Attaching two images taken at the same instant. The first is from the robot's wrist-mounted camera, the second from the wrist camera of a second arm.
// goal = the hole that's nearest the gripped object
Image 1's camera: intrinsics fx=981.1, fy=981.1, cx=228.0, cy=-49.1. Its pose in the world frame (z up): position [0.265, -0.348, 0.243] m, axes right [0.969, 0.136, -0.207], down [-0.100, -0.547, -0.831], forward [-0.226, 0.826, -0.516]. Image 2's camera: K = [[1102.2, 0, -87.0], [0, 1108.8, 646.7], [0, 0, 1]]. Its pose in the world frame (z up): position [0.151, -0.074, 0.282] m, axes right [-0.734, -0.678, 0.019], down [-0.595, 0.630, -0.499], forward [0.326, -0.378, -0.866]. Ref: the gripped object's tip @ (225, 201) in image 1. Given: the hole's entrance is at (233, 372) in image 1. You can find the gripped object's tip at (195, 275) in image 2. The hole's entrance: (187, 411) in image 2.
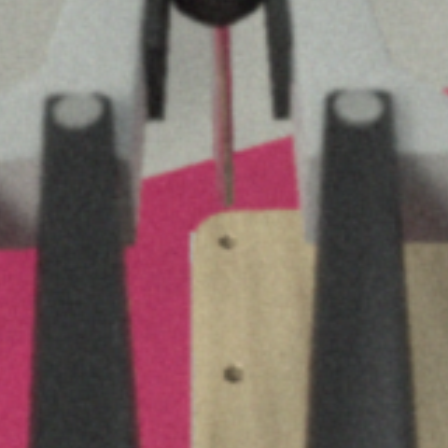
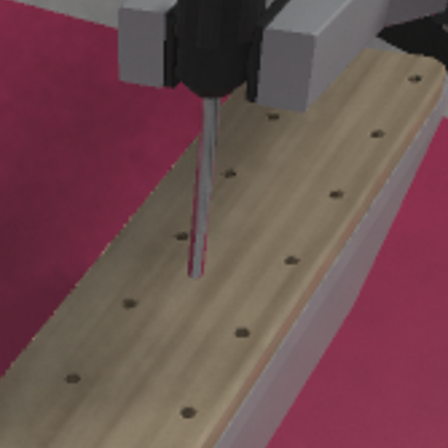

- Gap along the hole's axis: 39.0 mm
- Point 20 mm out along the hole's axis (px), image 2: (192, 341)
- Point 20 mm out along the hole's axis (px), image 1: (233, 297)
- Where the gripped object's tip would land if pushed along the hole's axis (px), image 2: (186, 422)
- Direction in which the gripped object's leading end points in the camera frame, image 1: [0.02, 0.84, 0.54]
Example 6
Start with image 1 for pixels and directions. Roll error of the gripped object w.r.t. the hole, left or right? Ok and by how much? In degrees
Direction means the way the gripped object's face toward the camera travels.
Hard to tell from this view: somewhere between 12.0° left and 29.0° right. I'd look again from closer, or from another side.
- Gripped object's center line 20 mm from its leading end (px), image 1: (222, 106)
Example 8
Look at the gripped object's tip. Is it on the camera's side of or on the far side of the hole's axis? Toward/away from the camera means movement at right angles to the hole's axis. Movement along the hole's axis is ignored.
Far side
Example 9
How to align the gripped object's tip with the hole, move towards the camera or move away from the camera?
Towards
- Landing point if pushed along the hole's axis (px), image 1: (226, 357)
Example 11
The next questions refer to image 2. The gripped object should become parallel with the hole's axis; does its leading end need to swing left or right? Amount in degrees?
1.6° right
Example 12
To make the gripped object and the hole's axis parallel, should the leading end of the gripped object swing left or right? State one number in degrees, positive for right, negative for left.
+1.6
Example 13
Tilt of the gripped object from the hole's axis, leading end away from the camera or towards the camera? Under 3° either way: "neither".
neither
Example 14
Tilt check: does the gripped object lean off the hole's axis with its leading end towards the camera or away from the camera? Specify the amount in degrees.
0.8° towards
